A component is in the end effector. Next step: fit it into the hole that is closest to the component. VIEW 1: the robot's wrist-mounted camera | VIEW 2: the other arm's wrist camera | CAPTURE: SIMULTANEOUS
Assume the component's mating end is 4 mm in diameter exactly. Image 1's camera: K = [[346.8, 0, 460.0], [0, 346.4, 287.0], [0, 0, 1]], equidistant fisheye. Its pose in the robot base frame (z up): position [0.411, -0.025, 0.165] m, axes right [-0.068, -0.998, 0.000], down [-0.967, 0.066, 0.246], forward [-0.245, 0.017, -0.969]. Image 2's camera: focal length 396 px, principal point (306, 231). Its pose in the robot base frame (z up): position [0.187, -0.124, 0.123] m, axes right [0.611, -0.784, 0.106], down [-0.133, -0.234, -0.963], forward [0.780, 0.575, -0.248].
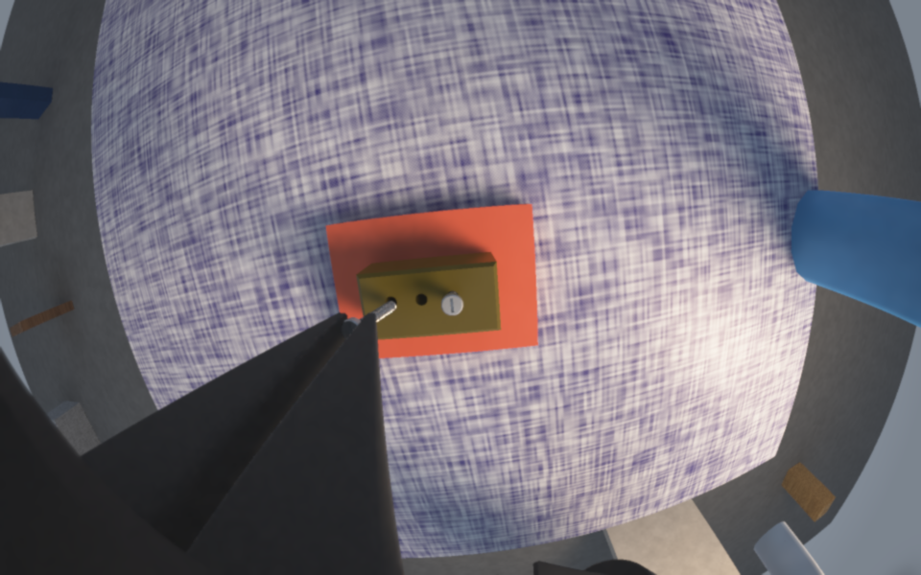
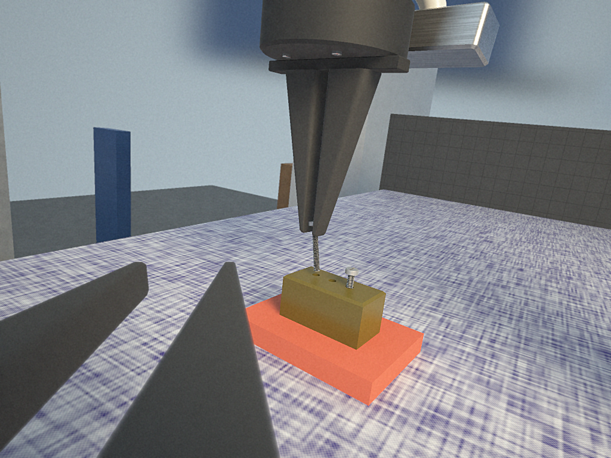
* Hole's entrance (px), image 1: (391, 302)
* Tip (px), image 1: (391, 306)
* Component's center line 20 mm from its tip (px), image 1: (366, 321)
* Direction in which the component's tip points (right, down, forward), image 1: [0.23, -0.21, 0.95]
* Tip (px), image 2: (316, 270)
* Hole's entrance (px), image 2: (316, 274)
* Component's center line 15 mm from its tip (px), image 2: (315, 246)
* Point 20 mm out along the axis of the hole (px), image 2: (319, 243)
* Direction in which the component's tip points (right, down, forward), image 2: [0.05, 1.00, 0.07]
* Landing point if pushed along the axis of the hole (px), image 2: (316, 275)
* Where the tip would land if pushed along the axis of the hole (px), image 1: (393, 303)
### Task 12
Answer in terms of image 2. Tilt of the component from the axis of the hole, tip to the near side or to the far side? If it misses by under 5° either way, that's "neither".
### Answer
Near side
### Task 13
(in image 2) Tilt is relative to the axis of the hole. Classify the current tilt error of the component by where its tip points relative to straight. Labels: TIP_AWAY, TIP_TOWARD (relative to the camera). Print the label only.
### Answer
TIP_TOWARD
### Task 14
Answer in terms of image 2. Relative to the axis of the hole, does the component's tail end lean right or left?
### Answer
Left
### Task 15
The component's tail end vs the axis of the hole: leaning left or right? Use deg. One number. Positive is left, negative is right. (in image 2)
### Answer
9
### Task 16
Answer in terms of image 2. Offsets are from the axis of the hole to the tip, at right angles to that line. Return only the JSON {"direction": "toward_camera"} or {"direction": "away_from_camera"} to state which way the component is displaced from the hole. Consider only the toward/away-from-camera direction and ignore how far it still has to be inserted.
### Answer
{"direction": "toward_camera"}
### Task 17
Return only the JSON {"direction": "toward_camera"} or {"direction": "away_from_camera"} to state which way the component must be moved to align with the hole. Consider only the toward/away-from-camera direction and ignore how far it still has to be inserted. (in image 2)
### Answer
{"direction": "away_from_camera"}
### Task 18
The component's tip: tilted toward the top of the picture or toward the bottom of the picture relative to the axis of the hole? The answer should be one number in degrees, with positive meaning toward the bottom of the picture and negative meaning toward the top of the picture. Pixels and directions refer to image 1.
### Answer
2
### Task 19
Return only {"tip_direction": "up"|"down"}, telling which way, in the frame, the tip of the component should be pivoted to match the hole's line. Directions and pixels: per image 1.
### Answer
{"tip_direction": "up"}
